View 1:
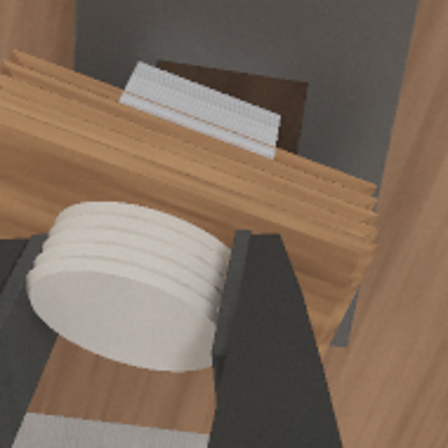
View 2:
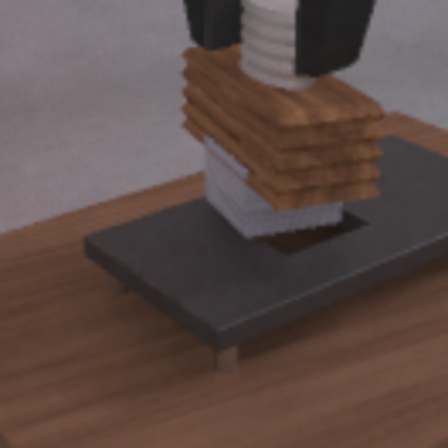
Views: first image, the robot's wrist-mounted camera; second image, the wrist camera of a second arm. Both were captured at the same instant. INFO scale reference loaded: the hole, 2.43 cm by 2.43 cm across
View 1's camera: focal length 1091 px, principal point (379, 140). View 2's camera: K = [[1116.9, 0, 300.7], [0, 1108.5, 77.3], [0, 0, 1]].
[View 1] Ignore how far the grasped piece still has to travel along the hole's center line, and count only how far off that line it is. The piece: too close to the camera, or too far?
Too far
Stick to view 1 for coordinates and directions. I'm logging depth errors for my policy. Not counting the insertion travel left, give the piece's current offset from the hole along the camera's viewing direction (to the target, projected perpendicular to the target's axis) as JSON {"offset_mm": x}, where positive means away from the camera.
{"offset_mm": 3.2}
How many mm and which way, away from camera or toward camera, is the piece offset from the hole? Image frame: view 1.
3.2 mm away from the camera.
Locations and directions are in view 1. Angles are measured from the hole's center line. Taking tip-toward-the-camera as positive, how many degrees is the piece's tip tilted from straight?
-4 degrees
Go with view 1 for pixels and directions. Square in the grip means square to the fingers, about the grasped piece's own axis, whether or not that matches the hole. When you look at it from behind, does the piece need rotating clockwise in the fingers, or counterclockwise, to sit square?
counterclockwise
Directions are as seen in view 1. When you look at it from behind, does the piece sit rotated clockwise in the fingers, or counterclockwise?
clockwise
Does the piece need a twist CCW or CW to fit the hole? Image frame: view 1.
It needs a 14° twist CCW.
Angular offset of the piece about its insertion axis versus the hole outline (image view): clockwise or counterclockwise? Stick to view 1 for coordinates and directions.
clockwise
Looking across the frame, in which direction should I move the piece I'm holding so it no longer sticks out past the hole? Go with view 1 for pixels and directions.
To the right.
